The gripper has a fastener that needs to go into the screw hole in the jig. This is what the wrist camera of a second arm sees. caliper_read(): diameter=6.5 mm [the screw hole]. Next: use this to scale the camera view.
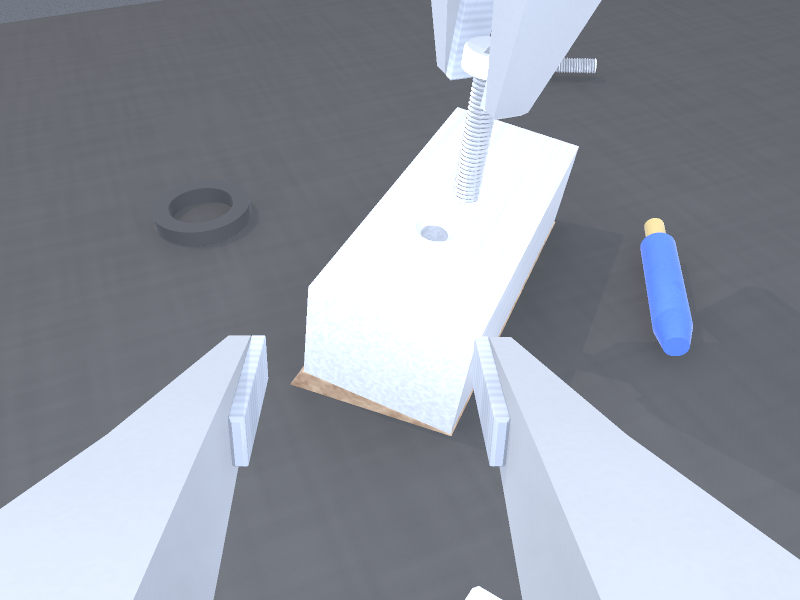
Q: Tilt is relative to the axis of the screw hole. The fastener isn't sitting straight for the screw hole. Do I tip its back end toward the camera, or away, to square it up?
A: Toward

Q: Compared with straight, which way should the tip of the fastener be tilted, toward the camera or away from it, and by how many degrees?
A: Away from the camera, 2°

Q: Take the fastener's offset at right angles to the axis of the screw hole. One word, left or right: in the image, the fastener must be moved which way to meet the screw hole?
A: left

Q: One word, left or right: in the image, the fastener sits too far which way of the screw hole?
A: right

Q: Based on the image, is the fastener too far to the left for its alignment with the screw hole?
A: No

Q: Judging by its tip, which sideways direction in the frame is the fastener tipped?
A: Right

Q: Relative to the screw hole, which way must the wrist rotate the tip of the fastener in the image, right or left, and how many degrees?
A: Left, 2 degrees
